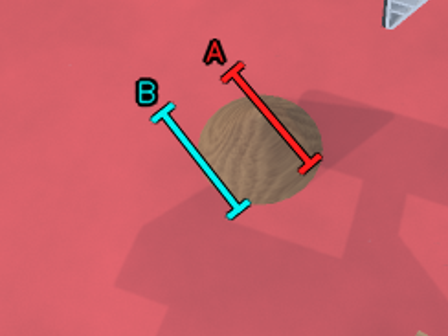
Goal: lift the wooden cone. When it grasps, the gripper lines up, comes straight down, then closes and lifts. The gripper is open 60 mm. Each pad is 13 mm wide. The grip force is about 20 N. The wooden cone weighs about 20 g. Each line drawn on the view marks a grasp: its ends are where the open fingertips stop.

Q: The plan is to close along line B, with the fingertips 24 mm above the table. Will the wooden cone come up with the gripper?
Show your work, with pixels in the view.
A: Open fingertips: [162, 112] and [238, 209]
Way in: clear.
Between the pads: nothing. They close 16 mm to the side of it.
Answer: No
